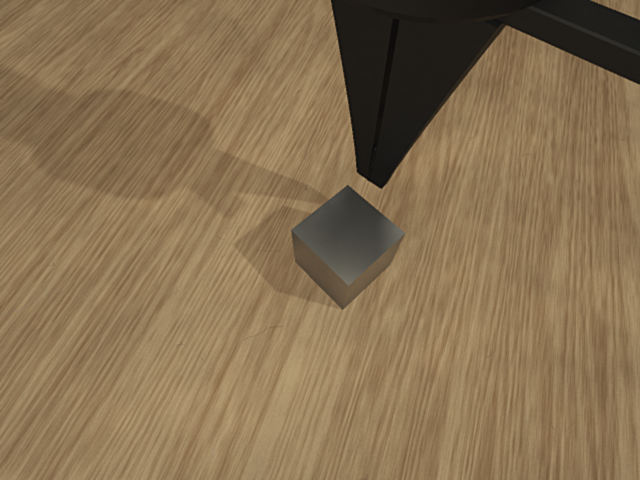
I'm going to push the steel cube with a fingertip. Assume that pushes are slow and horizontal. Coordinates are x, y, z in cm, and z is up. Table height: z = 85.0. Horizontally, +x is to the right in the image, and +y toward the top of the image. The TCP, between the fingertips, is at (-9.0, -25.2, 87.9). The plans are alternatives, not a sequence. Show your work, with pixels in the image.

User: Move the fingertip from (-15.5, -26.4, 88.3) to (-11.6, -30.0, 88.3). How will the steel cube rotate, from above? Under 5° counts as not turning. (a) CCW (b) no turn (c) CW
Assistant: Center of mass: (345, 249)
Path: (245, 192) to (322, 259)
Looking along the push, its line passes 1.7 cm right of the center of mass.
Pushing on the right turns it counterclockwise.
Answer: a

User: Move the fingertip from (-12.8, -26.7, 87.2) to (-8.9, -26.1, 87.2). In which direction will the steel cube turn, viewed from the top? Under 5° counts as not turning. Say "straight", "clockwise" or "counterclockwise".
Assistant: Center of mass: (345, 249)
Path: (299, 209) to (372, 199)
Looking along the push, its line passes 2.5 cm left of the center of mass.
Pushing on the left turns it clockwise.
Answer: clockwise

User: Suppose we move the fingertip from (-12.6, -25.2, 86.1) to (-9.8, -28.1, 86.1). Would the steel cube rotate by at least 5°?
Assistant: Center of mass: (345, 249)
Path: (304, 197) to (354, 243)
Looking along the push, its line passes 0.9 cm left of the center of mass.
Pushing on the left turns it clockwise.
Answer: Yes.

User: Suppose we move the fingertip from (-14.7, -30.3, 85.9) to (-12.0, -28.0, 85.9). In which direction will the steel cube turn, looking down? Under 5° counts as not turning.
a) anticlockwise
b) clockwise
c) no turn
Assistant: Center of mass: (345, 249)
Path: (260, 281) to (314, 242)
Looking along the push, its line passes 1.6 cm left of the center of mass.
Pushing on the left turns it clockwise.
Answer: b

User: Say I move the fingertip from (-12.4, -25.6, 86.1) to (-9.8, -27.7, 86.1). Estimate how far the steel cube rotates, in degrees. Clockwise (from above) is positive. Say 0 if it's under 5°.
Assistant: Center of mass: (345, 249)
Path: (307, 202) to (355, 236)
Looking along the push, its line passes 1.3 cm left of the center of mass.
Pushing on the left turns it clockwise.
Answer: 42

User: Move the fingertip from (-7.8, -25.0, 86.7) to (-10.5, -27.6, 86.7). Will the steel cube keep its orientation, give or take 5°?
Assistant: Center of mass: (345, 249)
Path: (389, 189) to (342, 229)
Looking along the push, its line passes 1.0 cm right of the center of mass.
Pushing on the right turns it counterclockwise.
Answer: No.
